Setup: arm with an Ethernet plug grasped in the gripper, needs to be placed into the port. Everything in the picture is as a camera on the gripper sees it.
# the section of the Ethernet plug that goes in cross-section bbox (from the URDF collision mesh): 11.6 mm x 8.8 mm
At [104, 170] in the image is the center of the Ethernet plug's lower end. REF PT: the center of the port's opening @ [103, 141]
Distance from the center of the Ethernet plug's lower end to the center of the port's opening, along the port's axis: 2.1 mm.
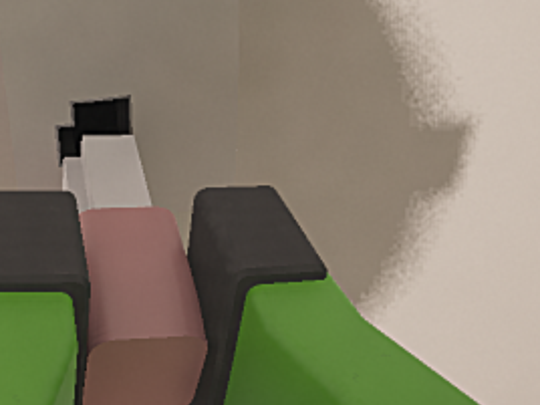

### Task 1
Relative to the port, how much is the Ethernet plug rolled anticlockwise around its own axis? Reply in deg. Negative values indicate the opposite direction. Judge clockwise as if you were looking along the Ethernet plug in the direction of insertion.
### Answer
-6

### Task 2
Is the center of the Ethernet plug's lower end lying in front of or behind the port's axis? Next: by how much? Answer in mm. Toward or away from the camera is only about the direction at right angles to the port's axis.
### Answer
Behind, 3.1 mm

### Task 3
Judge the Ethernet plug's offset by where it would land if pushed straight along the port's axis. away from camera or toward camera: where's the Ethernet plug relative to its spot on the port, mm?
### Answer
away from camera, 3.1 mm

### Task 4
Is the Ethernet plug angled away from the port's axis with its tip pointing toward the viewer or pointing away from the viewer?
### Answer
Toward

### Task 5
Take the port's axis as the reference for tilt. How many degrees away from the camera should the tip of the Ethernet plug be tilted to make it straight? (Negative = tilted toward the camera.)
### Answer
6°
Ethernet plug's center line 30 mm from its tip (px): [137, 348]
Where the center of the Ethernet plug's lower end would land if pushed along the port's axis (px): [102, 162]
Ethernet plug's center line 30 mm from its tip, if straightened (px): [138, 325]
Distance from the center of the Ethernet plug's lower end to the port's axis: 3.2 mm
